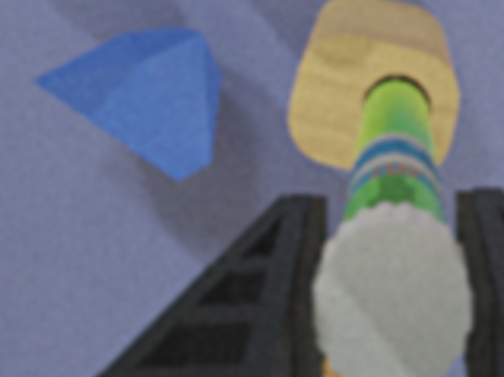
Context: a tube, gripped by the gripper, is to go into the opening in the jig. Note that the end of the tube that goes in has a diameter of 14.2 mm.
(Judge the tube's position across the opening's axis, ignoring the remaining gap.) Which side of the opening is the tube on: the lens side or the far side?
the lens side
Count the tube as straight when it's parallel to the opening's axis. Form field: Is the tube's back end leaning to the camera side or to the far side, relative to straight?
The back end leans 6° to the camera side.
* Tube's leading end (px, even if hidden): (395, 115)
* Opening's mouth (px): (396, 109)
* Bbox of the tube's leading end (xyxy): [366, 84, 425, 147]
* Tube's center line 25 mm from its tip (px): (395, 145)
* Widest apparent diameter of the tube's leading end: 63 px
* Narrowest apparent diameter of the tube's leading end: 59 px
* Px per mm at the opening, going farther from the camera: 4.6
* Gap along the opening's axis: 7.7 mm
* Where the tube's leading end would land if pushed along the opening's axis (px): (395, 104)
